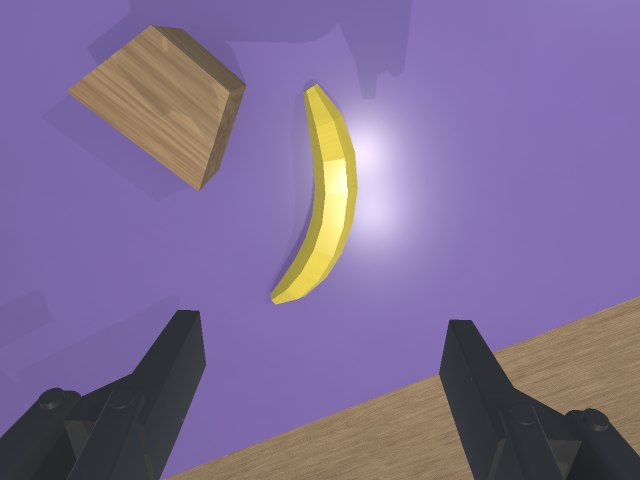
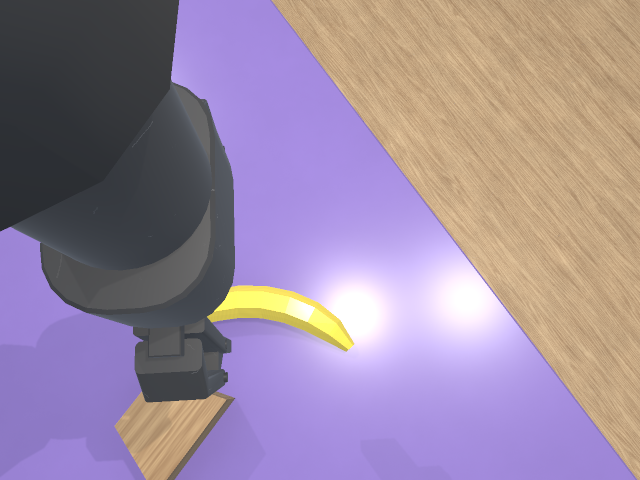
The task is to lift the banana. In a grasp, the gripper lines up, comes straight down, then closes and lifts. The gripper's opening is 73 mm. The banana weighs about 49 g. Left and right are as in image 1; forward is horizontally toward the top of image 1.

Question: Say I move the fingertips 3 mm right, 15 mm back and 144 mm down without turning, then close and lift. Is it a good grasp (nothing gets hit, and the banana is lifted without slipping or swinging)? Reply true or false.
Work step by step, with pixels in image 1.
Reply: Open fingertips: [275, 213] and [390, 216]
Their height above the table: 8 mm
Way in: clear.
The fingers overlap it by 15 mm from their tips.
Width at the pads: 29 mm
Once gripped, the pads press on it about 5° from head-on.
Weight: about 49 g
Center of mass: [322, 215], 6 mm horizontally from the middle of where it's gripped
The pads can hold that.
Answer: true

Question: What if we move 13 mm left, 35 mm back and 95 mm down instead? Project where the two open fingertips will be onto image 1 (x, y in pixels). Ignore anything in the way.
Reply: [237, 278] and [369, 283]

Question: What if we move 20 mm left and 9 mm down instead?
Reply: [150, 320] and [375, 328]

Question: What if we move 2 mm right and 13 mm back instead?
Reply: [214, 372] and [445, 381]

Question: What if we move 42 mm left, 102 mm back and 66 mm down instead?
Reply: [185, 407] and [315, 412]
